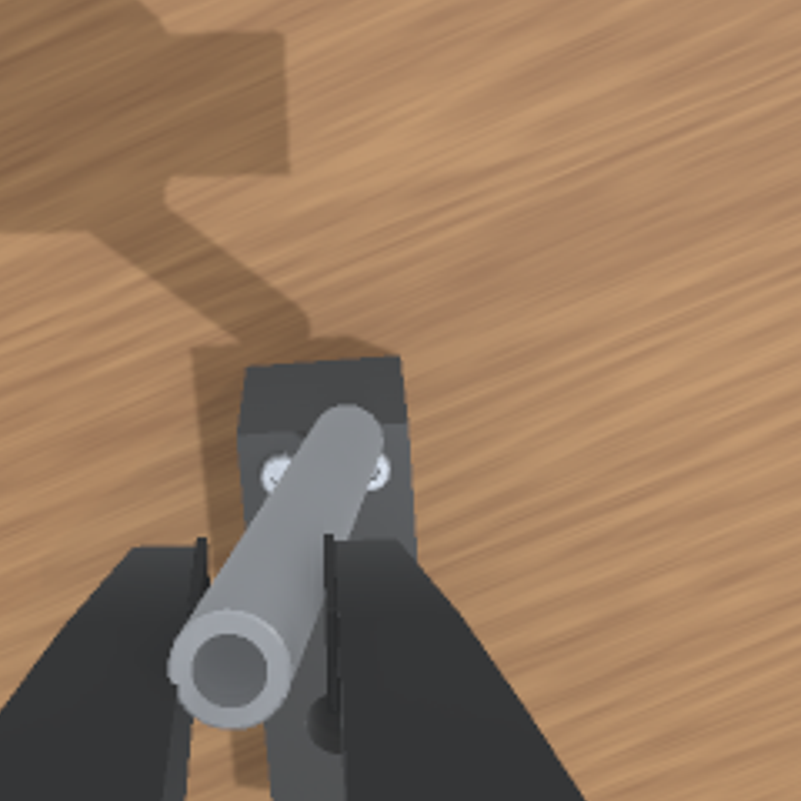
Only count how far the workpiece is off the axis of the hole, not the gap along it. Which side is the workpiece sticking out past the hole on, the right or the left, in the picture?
right
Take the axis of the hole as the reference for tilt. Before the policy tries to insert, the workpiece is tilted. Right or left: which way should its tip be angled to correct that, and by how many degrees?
Left, 5 degrees
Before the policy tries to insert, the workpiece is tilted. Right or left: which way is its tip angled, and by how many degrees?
Right, 5 degrees
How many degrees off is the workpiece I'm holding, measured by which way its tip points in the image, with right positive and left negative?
5°
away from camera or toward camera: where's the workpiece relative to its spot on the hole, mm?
toward camera, 41.5 mm
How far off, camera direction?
41.5 mm too close to the camera.
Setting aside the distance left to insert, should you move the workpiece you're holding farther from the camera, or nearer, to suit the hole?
Farther
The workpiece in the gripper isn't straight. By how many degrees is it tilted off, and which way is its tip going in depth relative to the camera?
9°, tip away from the camera
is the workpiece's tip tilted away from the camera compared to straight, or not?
yes
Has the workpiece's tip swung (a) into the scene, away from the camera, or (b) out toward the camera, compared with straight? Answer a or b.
a
